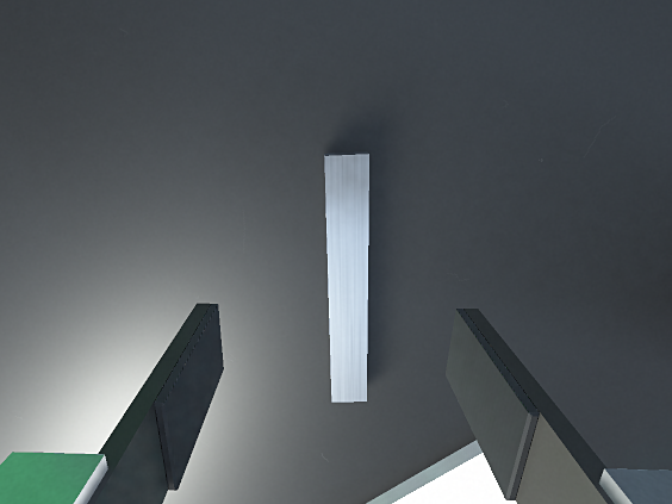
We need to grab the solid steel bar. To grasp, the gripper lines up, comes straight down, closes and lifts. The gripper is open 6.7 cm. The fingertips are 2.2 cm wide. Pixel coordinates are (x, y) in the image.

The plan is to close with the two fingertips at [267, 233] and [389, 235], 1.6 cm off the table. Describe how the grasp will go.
The fingers miss it, and close on air.
